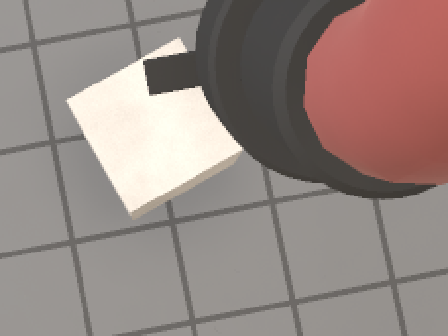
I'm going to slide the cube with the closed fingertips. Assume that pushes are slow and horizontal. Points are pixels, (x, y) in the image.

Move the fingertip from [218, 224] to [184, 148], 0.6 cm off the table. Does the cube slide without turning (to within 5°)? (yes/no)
no
